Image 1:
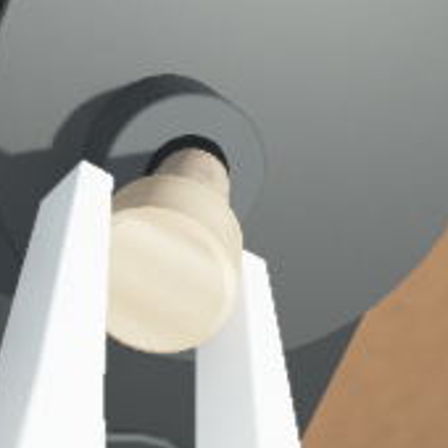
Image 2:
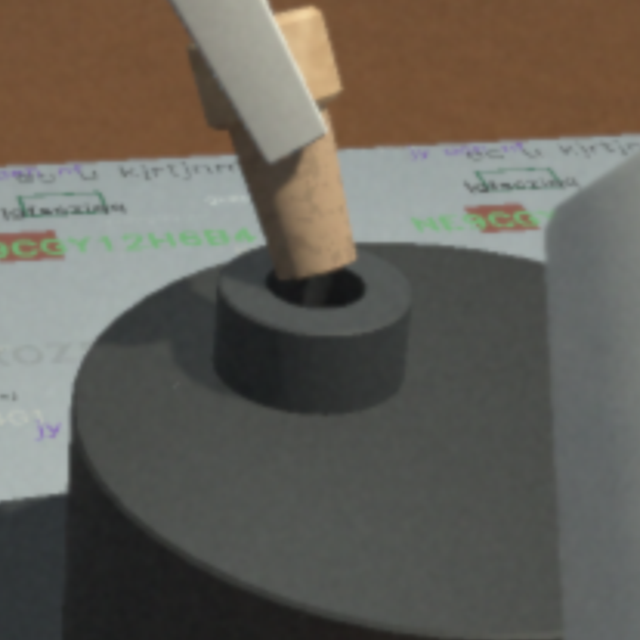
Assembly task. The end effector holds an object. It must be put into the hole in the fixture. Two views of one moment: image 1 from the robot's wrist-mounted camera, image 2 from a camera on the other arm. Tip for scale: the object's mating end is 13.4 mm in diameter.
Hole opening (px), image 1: (186, 177)
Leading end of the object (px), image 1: (192, 183)
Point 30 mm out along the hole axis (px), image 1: (266, 261)
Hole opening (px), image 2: (315, 284)
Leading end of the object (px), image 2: (317, 267)
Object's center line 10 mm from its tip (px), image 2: (298, 196)
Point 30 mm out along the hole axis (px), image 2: (333, 81)
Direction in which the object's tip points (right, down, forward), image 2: [0.26, 0.96, 0.08]
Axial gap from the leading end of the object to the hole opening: 2.7 mm
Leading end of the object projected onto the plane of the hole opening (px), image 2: (315, 284)
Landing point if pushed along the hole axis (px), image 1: (186, 177)

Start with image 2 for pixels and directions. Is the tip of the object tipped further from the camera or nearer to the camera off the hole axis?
Nearer

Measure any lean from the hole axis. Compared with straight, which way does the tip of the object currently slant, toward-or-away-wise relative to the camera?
Toward the camera

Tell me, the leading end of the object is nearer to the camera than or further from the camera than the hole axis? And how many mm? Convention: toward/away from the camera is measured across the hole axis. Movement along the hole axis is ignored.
0.0 mm

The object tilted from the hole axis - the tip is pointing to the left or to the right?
Right

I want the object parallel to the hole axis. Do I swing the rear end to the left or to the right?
Right
